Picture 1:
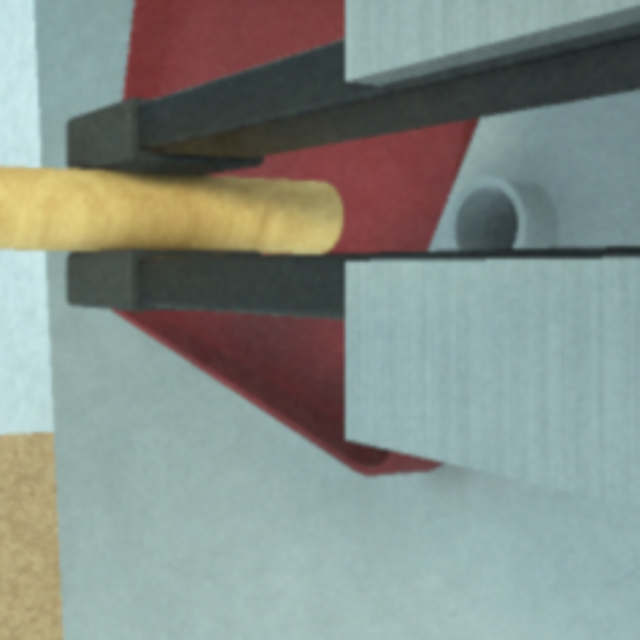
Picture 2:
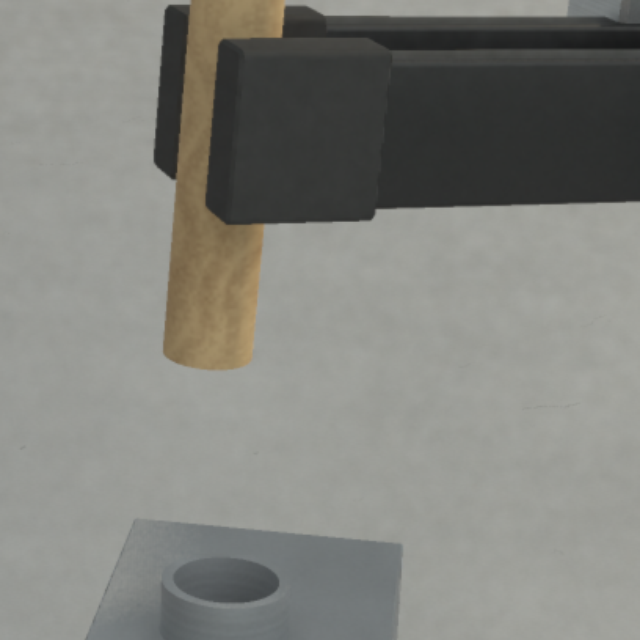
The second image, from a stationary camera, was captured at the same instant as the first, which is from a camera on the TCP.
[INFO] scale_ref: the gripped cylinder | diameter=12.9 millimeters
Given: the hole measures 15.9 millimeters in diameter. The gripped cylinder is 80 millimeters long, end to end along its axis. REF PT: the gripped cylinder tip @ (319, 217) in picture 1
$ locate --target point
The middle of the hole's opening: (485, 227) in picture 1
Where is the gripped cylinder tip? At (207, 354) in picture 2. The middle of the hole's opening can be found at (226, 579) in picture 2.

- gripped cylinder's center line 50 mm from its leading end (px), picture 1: (66, 210)
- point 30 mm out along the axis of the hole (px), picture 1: (360, 219)
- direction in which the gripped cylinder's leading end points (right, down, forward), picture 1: [0.89, 0.00, 0.45]
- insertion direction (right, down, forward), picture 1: [0.91, 0.02, 0.42]
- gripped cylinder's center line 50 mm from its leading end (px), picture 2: (236, 11)
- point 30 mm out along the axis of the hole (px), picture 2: (234, 390)
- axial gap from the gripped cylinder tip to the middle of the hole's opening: 35.7 mm
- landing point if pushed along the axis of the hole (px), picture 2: (198, 582)
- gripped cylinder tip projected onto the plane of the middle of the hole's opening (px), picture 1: (468, 226)
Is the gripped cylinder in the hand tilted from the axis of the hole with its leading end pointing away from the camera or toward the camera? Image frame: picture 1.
away
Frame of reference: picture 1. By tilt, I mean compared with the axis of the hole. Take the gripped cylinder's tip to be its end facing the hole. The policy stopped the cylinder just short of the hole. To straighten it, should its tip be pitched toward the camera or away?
Its tip should be pitched toward the camera.
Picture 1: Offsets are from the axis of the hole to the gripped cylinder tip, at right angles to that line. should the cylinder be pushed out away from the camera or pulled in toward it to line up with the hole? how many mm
pulled in toward the camera, 4.3 mm
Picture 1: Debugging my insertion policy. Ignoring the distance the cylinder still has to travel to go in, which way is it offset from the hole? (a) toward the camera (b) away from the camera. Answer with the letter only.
b
